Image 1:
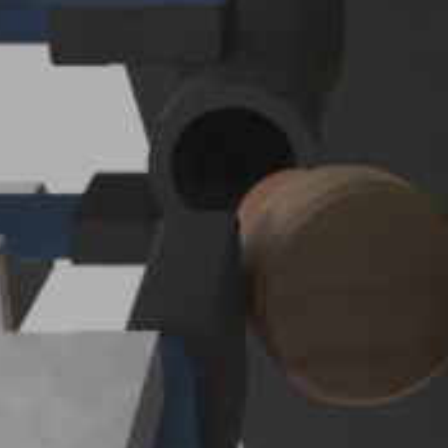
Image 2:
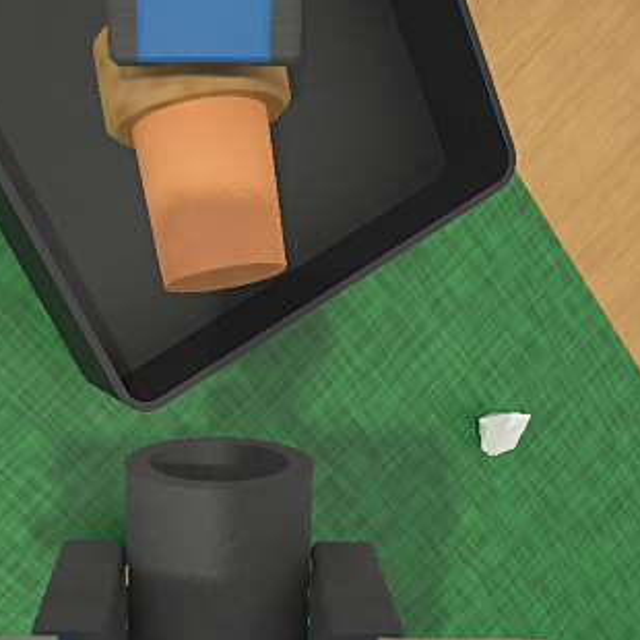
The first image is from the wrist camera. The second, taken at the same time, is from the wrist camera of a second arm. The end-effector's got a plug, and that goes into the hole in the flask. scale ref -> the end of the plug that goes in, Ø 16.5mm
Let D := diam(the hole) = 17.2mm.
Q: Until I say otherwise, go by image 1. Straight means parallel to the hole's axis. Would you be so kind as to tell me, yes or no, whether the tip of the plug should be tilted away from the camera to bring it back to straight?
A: No

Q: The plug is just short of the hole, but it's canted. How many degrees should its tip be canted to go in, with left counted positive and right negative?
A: -14.0°

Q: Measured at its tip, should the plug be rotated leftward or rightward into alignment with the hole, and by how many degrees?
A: Rightward, 14.0°

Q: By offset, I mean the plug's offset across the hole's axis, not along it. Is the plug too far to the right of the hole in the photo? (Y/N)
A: Y

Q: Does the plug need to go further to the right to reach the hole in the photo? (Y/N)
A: N
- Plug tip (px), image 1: [296, 231]
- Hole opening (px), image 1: [233, 167]
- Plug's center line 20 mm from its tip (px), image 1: [341, 271]
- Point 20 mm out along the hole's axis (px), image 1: [220, 225]
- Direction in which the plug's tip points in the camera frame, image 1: [-0.25, -0.18, 0.95]
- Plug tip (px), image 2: [225, 278]
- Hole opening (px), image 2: [218, 461]
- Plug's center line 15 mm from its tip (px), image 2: [205, 157]
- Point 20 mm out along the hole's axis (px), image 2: [220, 295]
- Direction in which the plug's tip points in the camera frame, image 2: [0.17, 0.99, 0.03]
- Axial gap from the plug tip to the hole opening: 20.9 mm
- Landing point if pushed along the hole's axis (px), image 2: [223, 441]
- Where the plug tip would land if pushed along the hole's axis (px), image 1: [301, 170]
